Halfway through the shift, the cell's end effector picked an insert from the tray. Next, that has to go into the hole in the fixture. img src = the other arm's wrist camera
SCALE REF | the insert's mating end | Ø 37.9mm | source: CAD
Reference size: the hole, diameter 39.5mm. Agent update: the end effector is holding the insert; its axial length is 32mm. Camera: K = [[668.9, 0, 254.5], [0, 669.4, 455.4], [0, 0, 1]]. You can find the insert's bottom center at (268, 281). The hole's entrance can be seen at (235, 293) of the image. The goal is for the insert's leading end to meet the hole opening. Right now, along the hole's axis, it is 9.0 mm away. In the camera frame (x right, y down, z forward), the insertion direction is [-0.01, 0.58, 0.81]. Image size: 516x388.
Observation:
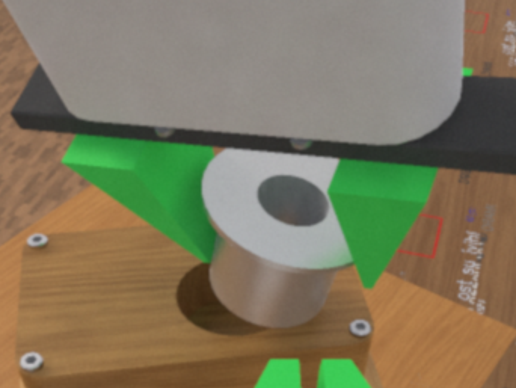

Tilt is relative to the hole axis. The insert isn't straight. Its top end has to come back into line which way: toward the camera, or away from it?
away
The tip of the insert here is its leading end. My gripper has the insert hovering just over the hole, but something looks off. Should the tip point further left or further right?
Further right.
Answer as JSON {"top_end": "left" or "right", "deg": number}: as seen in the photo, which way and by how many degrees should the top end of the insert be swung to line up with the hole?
{"top_end": "left", "deg": 10.8}
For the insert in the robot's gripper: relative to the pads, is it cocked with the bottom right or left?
left
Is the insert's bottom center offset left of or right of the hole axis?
right
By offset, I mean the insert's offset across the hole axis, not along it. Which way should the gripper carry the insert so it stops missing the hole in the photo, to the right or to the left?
It should carry it to the left.
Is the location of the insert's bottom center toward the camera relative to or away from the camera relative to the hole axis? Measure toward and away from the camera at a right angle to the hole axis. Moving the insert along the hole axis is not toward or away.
toward
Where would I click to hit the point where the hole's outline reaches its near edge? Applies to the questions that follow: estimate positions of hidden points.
(234, 335)
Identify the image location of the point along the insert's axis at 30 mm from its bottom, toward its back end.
(292, 204)
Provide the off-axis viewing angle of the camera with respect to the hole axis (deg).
49.1 degrees
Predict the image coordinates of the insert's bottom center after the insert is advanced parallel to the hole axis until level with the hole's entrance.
(267, 302)
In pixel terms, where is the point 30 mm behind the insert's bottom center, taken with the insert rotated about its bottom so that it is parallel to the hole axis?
(271, 196)
